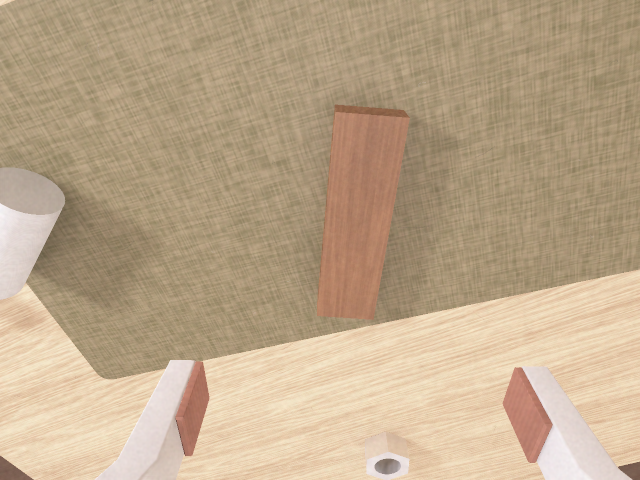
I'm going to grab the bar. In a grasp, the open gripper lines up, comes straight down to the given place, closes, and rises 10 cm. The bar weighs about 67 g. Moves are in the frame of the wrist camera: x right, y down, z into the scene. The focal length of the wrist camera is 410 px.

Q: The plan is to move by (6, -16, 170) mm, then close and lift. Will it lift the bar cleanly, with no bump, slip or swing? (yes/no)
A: yes

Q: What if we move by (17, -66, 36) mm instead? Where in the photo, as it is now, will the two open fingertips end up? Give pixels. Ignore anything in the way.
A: (281, 166) and (509, 169)

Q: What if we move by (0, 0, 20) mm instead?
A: (223, 359) and (479, 363)
